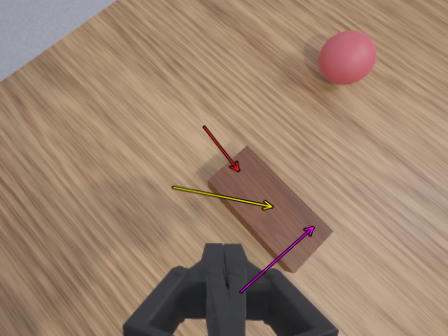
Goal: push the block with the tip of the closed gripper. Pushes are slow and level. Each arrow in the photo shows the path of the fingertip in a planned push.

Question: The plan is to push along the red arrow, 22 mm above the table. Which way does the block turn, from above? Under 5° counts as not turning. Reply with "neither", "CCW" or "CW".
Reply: neither
